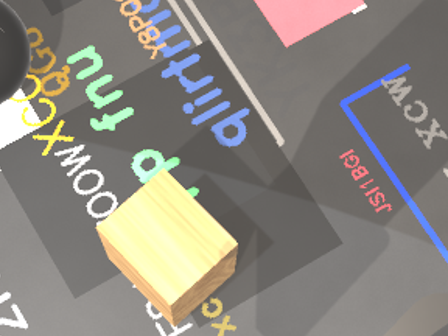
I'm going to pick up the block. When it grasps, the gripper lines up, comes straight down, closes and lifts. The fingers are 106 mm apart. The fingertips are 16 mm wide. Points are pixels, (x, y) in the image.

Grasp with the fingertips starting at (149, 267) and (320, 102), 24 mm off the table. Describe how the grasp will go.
A finger hits the block on the way in.
